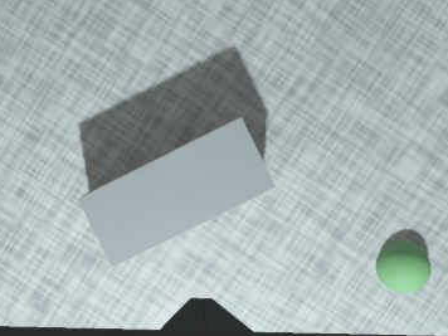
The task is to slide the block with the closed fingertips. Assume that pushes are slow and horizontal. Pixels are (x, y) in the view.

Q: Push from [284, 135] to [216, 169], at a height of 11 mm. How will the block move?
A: It slides along with almost no turn.
